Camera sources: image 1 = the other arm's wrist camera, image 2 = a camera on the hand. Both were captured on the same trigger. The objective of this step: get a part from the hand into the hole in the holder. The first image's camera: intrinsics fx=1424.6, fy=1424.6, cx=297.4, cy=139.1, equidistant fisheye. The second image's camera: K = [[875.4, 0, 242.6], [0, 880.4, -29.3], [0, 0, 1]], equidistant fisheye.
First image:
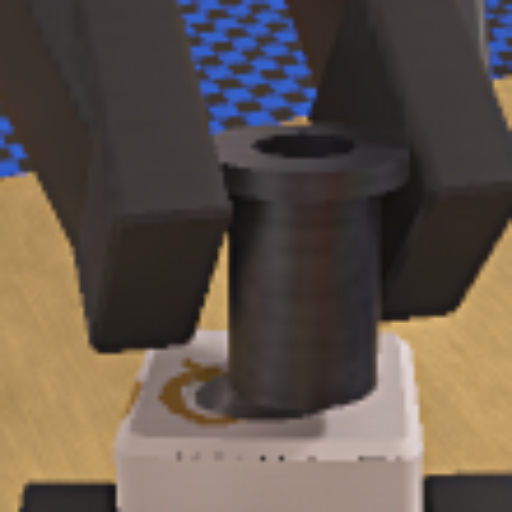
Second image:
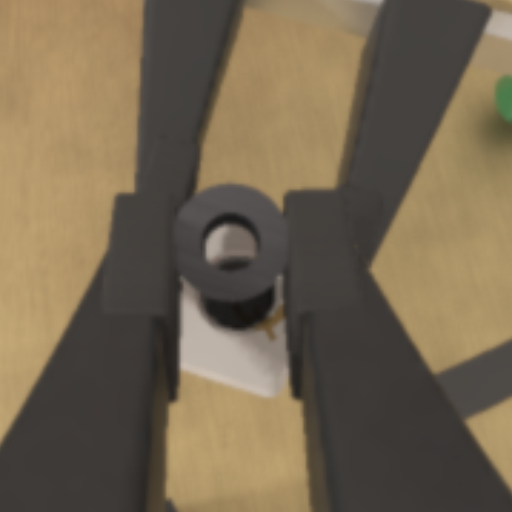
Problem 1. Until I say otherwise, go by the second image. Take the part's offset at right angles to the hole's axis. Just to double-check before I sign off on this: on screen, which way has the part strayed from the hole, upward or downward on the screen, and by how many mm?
Upward, 6.1 mm
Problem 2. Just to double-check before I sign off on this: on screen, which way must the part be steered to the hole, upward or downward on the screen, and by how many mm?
Downward, 6.1 mm
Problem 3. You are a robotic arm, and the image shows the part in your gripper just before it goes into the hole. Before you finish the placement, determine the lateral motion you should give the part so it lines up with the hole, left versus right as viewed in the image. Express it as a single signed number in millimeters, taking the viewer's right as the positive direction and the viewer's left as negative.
+1.1 mm
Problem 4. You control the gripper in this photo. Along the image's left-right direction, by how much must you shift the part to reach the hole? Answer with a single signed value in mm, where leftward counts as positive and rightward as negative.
-1.1 mm
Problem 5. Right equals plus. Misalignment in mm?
-1.1 mm
